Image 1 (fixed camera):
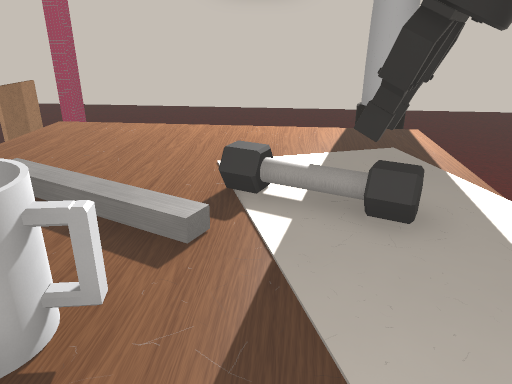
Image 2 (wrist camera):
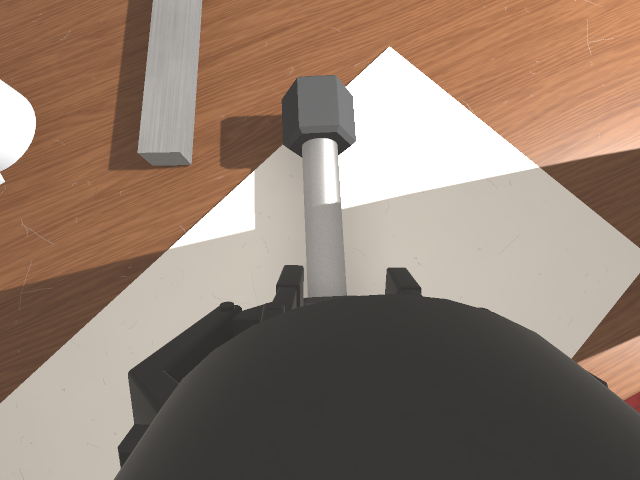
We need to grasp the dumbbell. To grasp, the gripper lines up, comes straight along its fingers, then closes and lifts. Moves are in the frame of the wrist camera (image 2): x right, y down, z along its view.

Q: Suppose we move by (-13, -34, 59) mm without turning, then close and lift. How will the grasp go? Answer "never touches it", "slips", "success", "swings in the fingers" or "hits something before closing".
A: success

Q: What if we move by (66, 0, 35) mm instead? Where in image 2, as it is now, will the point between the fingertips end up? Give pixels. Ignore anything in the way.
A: (455, 278)

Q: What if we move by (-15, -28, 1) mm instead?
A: (311, 228)

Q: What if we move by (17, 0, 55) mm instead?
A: (364, 274)

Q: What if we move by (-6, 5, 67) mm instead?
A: (328, 281)

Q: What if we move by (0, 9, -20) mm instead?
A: (347, 317)

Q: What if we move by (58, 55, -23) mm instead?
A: (493, 434)

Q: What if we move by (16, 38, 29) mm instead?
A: (369, 348)
